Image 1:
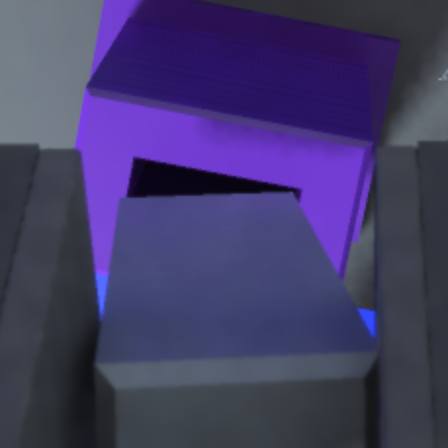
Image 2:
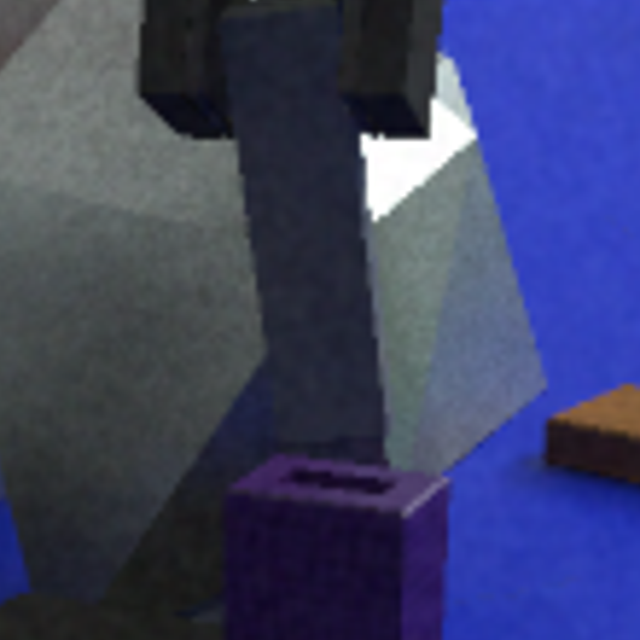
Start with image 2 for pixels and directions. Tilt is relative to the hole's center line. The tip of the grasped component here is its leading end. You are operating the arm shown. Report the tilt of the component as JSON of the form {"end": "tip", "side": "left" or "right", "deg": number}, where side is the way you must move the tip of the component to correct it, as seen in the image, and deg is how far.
{"end": "tip", "side": "left", "deg": 8}
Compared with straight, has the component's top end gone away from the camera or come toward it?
Toward
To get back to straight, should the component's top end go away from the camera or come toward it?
Away
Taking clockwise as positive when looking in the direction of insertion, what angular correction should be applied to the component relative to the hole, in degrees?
12°
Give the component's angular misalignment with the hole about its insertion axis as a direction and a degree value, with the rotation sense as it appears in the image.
anticlockwise 12 deg
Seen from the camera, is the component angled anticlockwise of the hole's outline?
Yes
